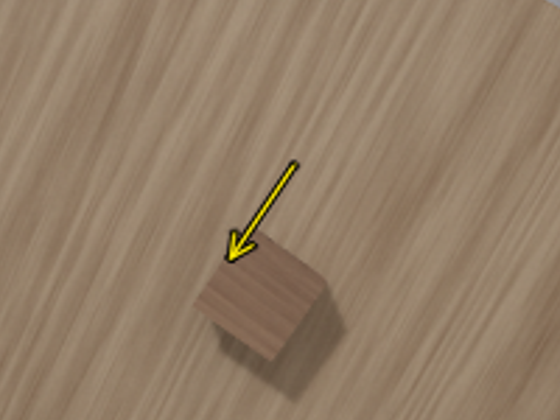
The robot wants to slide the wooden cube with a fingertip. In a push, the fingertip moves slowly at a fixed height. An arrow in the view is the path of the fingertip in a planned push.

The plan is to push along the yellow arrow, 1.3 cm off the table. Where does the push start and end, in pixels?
From [294, 165] to [231, 257]

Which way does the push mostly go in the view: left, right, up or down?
down

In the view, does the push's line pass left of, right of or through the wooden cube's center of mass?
Left of it

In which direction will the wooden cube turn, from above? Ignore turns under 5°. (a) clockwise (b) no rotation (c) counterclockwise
c
